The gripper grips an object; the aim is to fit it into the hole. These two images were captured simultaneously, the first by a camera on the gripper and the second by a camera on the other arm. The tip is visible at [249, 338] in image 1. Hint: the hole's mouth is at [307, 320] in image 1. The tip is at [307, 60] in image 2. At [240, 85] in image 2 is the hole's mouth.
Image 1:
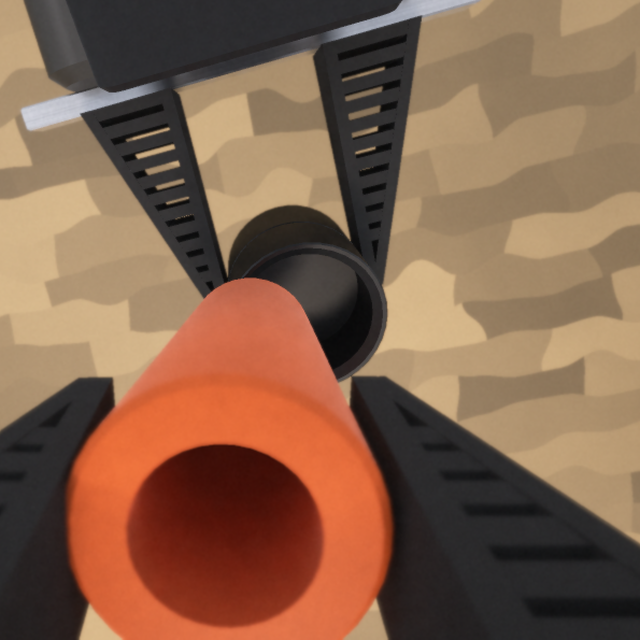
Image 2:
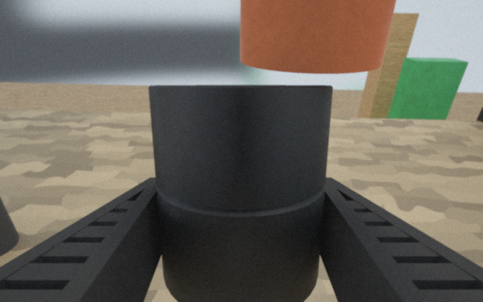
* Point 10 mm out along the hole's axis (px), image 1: [312, 337]
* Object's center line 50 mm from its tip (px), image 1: [241, 403]
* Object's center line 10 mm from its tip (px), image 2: [313, 7]
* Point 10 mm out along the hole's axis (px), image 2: [240, 37]
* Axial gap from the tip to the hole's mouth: 5.1 mm
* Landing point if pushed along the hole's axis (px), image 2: [305, 85]
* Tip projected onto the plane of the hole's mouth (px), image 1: [249, 329]
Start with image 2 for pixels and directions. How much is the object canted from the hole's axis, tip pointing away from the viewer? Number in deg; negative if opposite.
+14
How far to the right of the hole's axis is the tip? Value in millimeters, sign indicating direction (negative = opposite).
+14.3
